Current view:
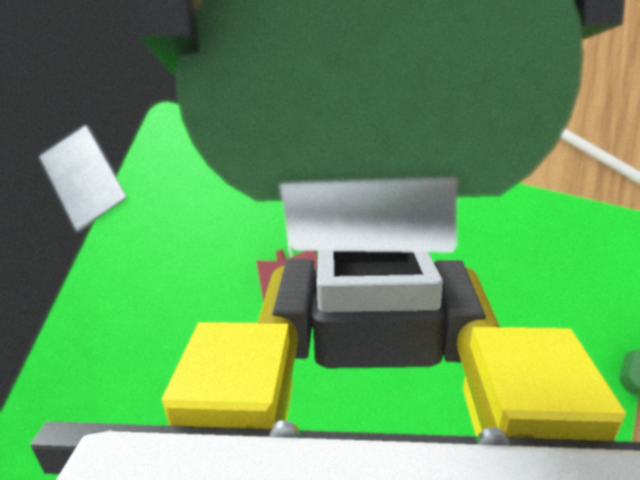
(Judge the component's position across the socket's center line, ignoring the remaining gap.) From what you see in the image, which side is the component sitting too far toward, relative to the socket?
The right
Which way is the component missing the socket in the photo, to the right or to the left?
It's missing it to the right.
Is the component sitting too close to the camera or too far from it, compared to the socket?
Too close
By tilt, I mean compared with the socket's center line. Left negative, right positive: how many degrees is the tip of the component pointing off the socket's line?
5°
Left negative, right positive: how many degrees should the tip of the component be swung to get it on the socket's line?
-5°
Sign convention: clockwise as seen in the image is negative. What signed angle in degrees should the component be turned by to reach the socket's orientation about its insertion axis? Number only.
15
